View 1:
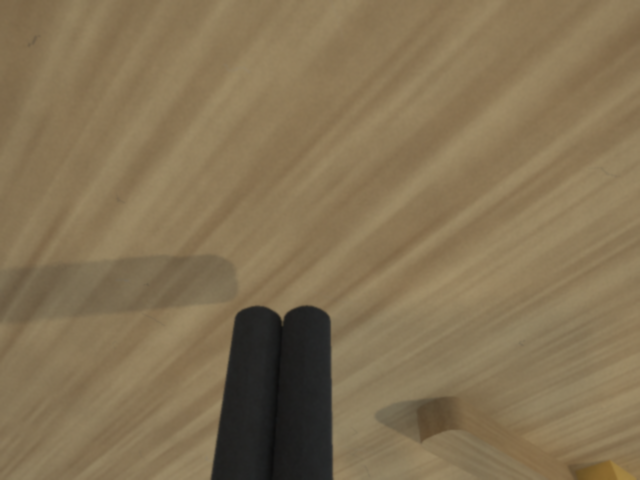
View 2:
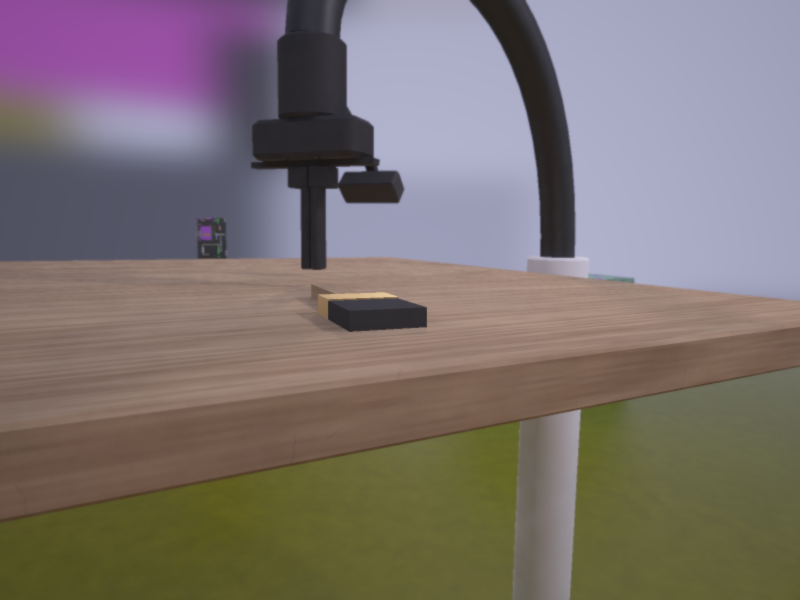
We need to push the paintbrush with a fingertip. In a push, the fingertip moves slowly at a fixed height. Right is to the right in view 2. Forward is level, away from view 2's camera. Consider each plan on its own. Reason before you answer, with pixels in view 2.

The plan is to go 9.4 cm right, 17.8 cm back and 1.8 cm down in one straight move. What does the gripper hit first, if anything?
Path of the gripper's tip: [313, 269] to [414, 316]
Height above the table: 1.8 cm to 0.0 cm
After 16.5 cm, a finger hits the paintbrush at [381, 292].
Answer: The paintbrush

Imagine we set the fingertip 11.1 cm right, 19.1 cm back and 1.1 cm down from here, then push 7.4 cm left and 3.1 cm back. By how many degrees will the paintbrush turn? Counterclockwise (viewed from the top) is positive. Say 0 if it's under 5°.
Center of mass: [354, 304]
Path: [441, 310] to [318, 316]
Looking along the push, its line passes 4.5 cm left of the center of mass.
Pushing on the left turns it clockwise.
Answer: -43

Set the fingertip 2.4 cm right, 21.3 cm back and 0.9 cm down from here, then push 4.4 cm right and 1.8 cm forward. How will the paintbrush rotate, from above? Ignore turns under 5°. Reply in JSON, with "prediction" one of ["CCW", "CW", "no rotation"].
Center of mass: [354, 304]
Path: [298, 310] to [374, 307]
Looking along the push, its line passes 3.2 cm right of the center of mass.
Pushing on the right turns it counterclockwise.
Answer: {"prediction": "CCW"}

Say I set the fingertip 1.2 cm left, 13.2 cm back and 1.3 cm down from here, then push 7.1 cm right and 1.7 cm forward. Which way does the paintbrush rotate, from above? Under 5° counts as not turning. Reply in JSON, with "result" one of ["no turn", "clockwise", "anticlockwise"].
Center of mass: [354, 304]
Path: [269, 298] to [366, 297]
Looking along the push, its line passes 4.9 cm left of the center of mass.
Pushing on the left turns it clockwise.
Answer: {"result": "clockwise"}

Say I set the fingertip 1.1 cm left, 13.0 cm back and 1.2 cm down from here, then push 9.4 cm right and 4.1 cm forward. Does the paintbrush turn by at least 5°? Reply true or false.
Center of mass: [354, 304]
Path: [271, 296] to [397, 292]
Looking along the push, its line passes 5.9 cm left of the center of mass.
Pushing on the left turns it clockwise.
Answer: true

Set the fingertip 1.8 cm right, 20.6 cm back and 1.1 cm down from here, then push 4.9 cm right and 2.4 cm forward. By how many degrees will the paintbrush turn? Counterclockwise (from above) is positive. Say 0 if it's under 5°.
Center of mass: [354, 304]
Path: [289, 310] to [372, 306]
Looking along the push, its line passes 2.0 cm right of the center of mass.
Pushing on the right turns it counterclockwise.
Answer: 24
